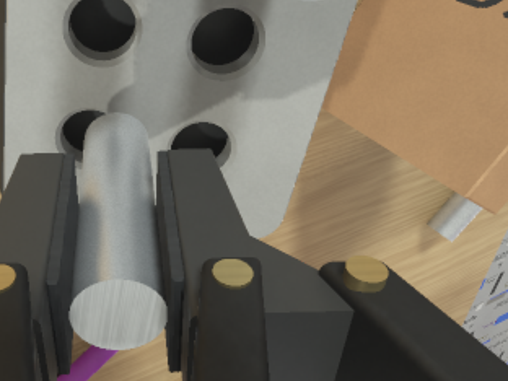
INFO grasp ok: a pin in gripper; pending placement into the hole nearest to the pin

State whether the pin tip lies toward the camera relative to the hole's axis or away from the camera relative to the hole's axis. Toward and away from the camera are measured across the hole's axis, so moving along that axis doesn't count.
toward
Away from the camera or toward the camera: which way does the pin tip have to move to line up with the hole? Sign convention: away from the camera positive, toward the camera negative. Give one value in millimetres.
3.9
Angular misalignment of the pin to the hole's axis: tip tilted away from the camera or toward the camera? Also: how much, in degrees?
toward, 1°
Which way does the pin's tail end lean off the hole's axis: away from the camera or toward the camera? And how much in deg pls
away, 1°
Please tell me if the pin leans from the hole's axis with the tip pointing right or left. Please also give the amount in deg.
0°
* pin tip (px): [116, 141]
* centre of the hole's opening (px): [90, 140]
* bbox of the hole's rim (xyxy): [59, 112, 121, 166]
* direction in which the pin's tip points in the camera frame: [-0.01, -0.55, 0.84]
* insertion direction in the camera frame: [0.00, -0.54, 0.84]
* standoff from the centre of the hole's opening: 7.5 mm
